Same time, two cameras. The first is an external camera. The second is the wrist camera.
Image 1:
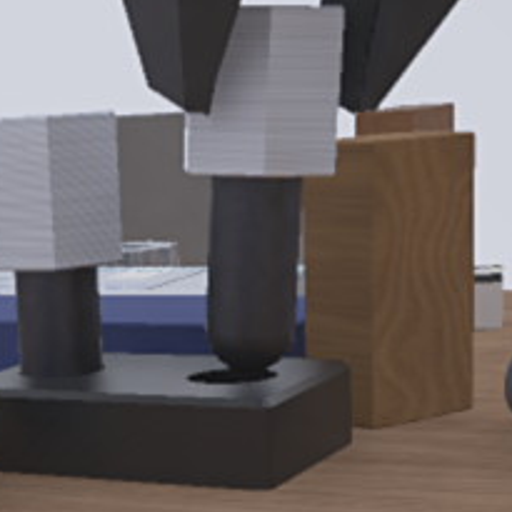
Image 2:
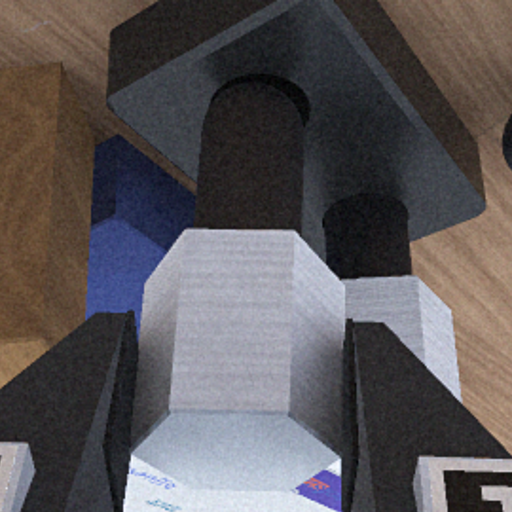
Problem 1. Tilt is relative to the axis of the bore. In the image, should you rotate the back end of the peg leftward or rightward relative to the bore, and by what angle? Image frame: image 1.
Leftward, 4°
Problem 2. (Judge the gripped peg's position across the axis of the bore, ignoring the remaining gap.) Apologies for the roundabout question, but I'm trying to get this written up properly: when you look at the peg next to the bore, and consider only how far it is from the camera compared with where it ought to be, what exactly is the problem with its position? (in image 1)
It's too close to the camera
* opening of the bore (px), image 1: (232, 376)
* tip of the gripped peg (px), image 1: (248, 371)
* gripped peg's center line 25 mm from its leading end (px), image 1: (253, 248)
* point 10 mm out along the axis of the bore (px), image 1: (230, 328)
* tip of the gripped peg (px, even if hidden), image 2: (255, 99)
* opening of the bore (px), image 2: (259, 112)
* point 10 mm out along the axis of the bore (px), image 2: (260, 154)
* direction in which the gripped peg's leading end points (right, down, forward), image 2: [0.03, -0.91, 0.41]
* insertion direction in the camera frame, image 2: [-0.03, -0.92, 0.38]
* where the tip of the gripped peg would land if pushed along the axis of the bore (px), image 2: (254, 92)
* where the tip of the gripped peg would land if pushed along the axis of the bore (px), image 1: (248, 378)
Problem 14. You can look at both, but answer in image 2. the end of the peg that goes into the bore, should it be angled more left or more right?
left
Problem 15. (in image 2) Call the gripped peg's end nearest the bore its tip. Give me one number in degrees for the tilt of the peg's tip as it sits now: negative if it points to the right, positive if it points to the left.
-4°
